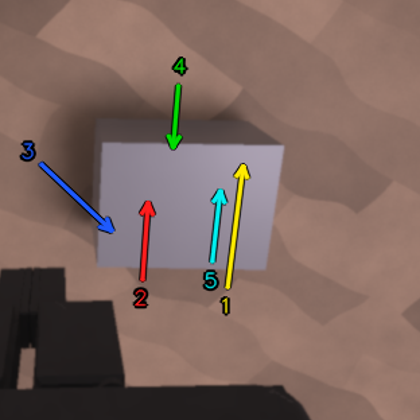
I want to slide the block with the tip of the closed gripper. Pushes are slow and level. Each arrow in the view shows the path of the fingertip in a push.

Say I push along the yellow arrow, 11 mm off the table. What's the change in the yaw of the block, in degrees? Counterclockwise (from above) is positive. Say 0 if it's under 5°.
42
